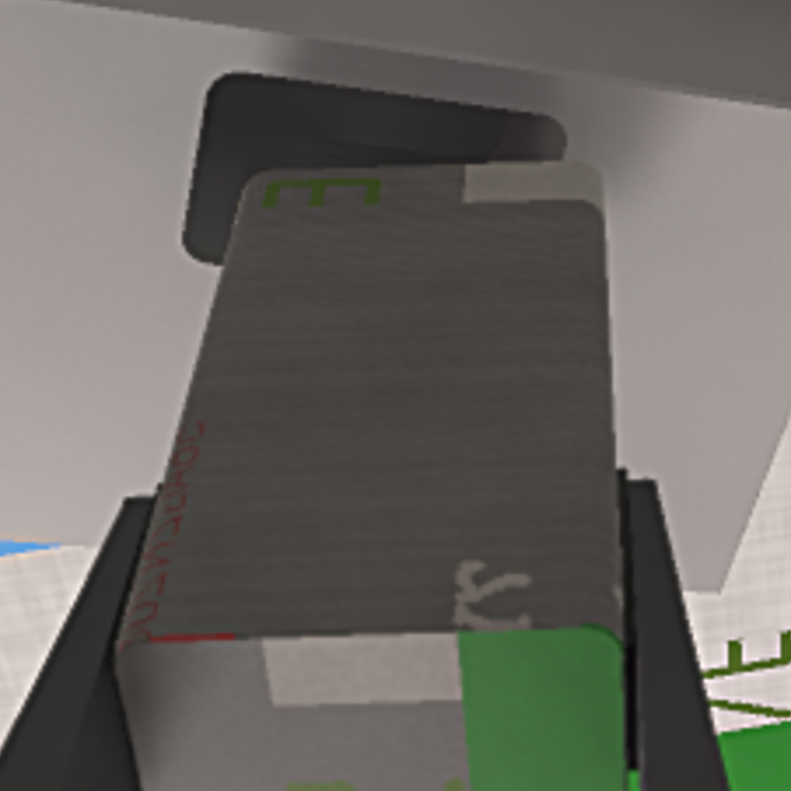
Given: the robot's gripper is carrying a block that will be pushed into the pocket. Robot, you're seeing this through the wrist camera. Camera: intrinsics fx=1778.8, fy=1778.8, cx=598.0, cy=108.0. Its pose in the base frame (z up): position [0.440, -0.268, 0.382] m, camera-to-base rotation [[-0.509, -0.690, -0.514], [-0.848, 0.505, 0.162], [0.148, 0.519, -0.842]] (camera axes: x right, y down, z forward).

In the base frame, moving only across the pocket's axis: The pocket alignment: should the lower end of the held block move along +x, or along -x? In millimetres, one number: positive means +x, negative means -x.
7.4
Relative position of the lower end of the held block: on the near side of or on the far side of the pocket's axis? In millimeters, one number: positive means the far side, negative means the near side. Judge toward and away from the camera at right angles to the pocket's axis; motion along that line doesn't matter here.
5.7
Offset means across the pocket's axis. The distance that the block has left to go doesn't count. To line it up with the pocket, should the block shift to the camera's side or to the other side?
the camera's side
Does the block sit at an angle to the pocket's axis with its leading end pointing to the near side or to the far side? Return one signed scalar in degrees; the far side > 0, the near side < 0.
2
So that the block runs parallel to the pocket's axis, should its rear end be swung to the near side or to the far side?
far side
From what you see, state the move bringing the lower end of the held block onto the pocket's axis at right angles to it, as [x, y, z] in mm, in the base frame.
[7.4, 1.4, 0.0]
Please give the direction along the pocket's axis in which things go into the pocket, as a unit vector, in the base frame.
[0.00, 0.00, -1.00]
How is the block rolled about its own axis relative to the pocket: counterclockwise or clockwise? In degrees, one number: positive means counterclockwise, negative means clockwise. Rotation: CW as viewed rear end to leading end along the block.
16
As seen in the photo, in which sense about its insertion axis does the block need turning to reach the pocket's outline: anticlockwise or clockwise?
clockwise
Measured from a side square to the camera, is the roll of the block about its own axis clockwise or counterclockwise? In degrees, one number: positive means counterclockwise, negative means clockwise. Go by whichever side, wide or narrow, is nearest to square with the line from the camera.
9
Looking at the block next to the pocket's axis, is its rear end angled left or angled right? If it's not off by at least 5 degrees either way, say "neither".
left
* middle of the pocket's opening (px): (375, 190)
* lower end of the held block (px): (430, 258)
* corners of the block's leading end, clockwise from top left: (240, 170), (603, 158), (608, 341), (267, 352)
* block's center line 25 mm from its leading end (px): (413, 418)
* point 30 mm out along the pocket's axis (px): (389, 379)
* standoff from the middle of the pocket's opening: 4.9 mm
